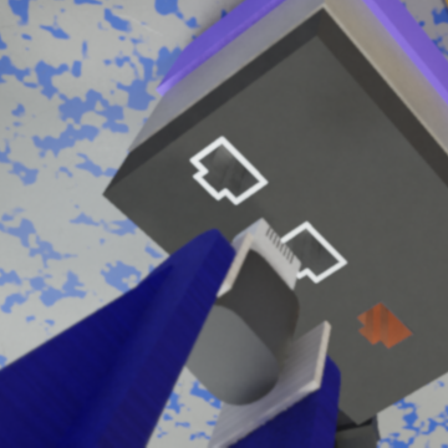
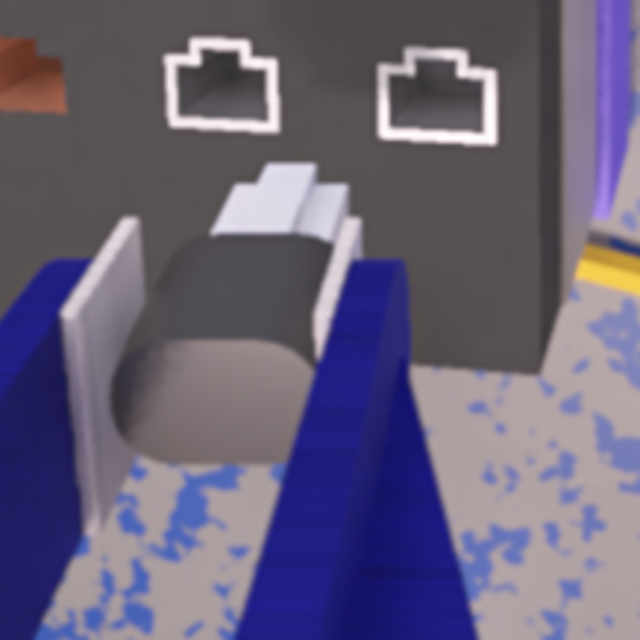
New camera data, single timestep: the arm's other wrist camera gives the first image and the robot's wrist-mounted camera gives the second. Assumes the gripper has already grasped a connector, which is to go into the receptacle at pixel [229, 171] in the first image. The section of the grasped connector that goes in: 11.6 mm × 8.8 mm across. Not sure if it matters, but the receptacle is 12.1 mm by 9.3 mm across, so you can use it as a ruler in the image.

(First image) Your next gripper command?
Tilt the connector's back end 5 deg to the right and 8 deg further from the camera, pivoting on its tip. Shift the connector 11.8 mm to the left and 1.4 mm nearer to the camera. Then slide it straight in.
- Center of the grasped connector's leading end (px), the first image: (268,249)
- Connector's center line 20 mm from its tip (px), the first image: (244,308)
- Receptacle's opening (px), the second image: (436,103)
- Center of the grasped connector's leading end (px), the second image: (294,211)
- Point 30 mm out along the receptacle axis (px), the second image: (361,205)
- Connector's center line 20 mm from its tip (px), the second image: (251,317)
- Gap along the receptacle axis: 20.3 mm
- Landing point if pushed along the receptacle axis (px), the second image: (352,143)
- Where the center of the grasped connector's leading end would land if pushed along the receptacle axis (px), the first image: (282,190)
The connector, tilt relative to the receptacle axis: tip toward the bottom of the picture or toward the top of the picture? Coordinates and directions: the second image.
Up
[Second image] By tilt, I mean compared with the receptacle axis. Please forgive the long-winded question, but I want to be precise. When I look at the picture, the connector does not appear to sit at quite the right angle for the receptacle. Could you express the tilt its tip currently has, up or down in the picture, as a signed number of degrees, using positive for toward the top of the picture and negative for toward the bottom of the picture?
+4°
